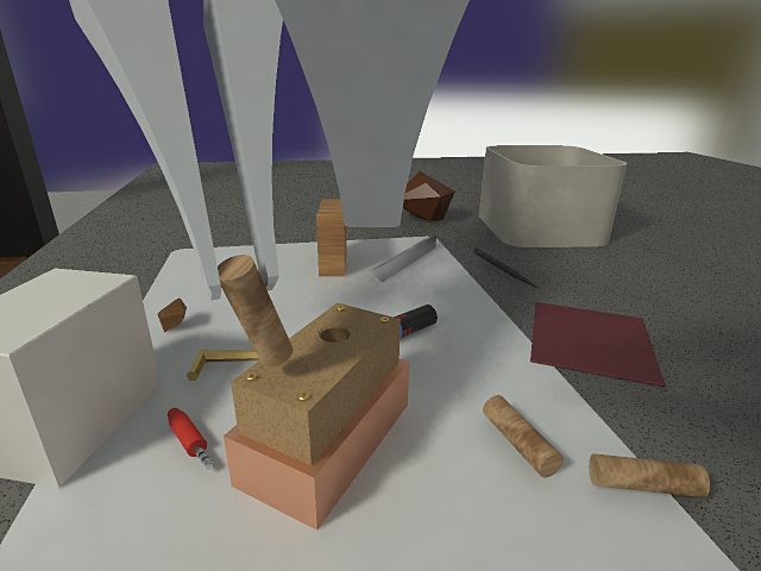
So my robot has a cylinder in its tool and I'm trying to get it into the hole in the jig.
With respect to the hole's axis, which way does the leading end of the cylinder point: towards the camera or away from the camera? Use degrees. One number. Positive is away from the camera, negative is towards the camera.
+14

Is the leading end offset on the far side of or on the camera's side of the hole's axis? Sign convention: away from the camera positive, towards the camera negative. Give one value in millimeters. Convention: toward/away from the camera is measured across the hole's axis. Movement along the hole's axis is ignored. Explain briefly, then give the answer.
Leading end at [276, 353], hole at [335, 333]
Gap along the axis ≈ 9.9 mm
Pushed straight in, it lands at [278, 375]
Its miss has a component of 37.3 px towards the camera
Scale that way ≈ 1.34 px/mm
Offset = 37.3 / 1.34 = 27.8 mm
So: -27.8

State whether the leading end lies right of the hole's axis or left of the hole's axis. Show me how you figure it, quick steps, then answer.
Leading end at [276, 353], hole at [335, 333]
Gap along the axis ≈ 9.9 mm
Pushed straight in, it lands at [278, 375]
Its miss has a component of 58.8 px left
Scale that way ≈ 2.46 px/mm
Offset = 58.8 / 2.46 = 23.9 mm
So: Left

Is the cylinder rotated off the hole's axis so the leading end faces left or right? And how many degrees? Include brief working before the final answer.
Leading end at [276, 353]
30 mm back along its center line: [247, 294]
If it were straight, that would be at [269, 279]
The difference has a component of 21.3 px left
At about 3.04 px/mm, that's 21.3 / 3.04 = 7.0 mm
Its top leans asin(7.0 / 30) = 13° that way, so its leading end points right
So: 13° right

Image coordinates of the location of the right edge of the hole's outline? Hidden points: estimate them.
[349, 332]

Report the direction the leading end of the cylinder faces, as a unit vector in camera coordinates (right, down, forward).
[0.19, 0.74, 0.64]
